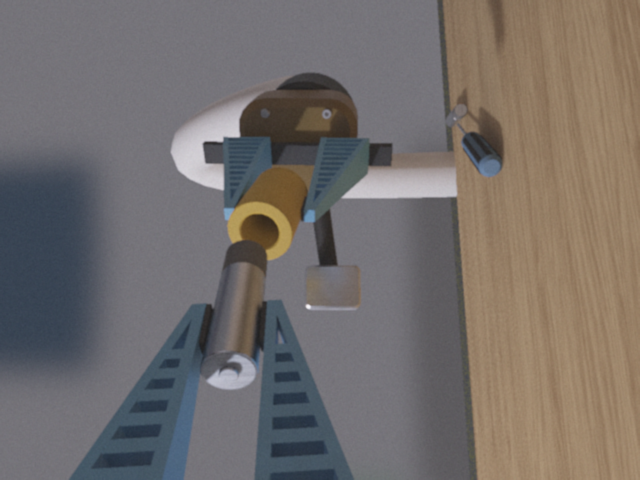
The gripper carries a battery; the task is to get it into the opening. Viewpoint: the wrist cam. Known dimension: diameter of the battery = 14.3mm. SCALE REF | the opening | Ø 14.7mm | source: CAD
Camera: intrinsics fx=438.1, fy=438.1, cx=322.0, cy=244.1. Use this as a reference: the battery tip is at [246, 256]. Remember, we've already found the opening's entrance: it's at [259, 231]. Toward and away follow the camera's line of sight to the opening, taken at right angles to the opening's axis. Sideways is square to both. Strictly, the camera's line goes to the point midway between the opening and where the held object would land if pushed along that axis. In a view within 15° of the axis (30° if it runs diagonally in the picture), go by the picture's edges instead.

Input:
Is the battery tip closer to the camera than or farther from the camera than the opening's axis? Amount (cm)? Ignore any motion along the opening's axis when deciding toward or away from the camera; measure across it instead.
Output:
Farther, 0.2 cm
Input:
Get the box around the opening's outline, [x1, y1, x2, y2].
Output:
[240, 214, 279, 249]
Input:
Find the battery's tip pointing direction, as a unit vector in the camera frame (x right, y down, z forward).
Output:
[-0.06, -0.55, 0.84]
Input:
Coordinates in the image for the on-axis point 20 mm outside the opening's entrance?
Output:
[244, 258]
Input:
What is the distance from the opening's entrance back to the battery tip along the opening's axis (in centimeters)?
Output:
1.6 cm
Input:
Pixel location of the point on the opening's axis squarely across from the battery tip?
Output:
[248, 253]
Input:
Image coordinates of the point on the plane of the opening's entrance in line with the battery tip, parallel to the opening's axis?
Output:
[258, 235]
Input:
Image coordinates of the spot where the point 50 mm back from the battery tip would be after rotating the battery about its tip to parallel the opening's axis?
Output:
[190, 359]
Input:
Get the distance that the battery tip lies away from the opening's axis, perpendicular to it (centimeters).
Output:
0.2 cm
